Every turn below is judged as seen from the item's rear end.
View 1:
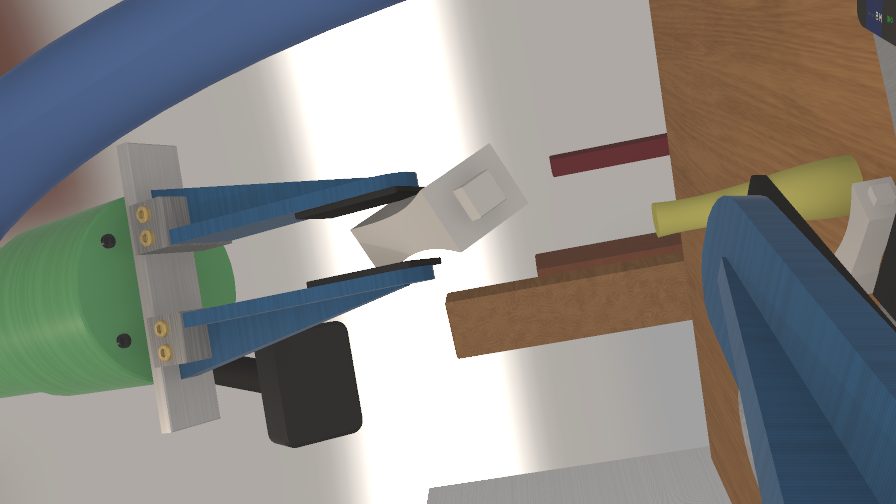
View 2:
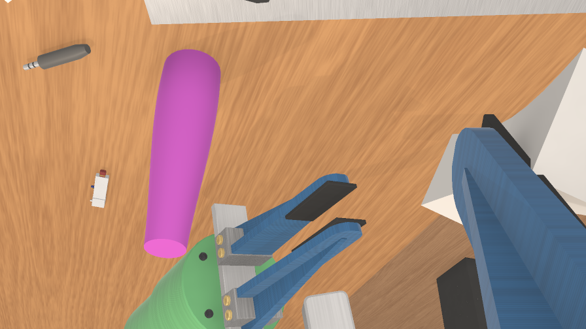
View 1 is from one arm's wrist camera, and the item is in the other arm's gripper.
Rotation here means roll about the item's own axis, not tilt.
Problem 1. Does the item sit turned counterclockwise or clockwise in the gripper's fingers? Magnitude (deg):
Clockwise, 25.3°
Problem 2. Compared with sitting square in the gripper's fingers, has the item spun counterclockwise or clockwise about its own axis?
Clockwise
